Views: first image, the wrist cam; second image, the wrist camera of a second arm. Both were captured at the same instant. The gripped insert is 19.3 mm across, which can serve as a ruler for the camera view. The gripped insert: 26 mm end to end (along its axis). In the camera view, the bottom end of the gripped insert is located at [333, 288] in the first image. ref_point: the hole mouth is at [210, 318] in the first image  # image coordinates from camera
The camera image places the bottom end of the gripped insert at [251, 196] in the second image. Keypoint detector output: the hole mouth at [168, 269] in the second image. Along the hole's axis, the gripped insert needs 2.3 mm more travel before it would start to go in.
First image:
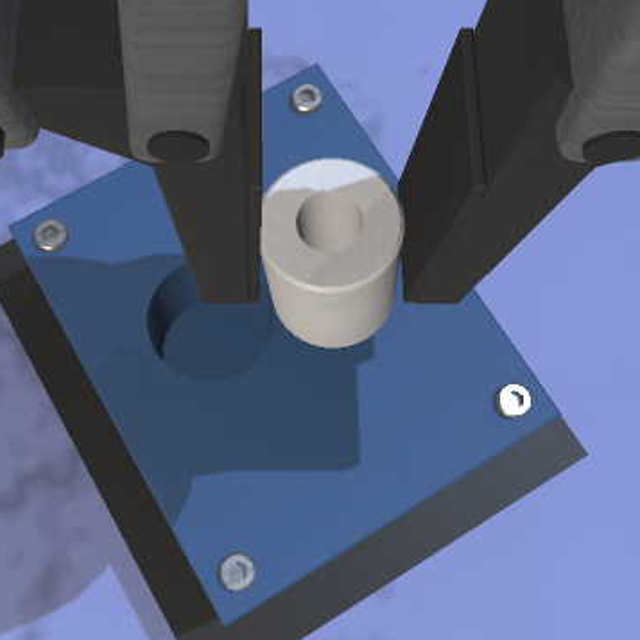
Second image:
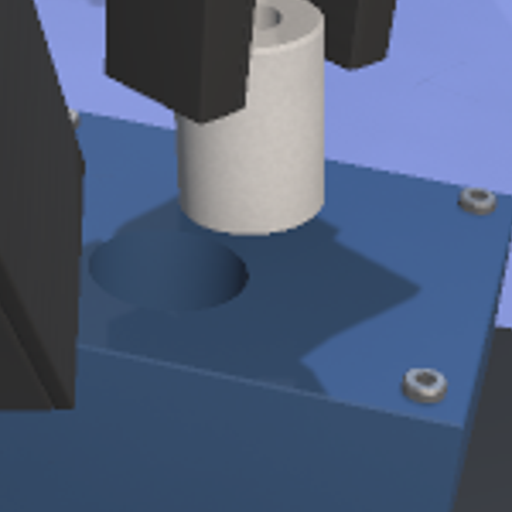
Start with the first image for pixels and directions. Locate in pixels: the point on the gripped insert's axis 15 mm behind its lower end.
[331, 252]
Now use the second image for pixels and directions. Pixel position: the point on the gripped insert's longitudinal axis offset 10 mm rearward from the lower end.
[250, 129]
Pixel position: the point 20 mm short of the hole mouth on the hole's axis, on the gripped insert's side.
[180, 124]
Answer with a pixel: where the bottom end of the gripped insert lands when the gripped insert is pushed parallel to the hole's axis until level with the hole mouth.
[250, 211]
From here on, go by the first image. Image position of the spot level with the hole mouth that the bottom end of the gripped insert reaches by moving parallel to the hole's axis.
[331, 292]
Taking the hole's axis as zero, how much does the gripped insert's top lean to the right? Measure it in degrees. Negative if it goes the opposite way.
-6.2
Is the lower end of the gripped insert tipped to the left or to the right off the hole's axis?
Right
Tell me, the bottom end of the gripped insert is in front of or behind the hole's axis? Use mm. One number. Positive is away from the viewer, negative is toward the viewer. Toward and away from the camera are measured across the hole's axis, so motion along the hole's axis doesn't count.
6
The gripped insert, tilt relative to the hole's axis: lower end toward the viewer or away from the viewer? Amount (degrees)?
3.1 deg toward
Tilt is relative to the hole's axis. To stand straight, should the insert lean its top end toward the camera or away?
toward
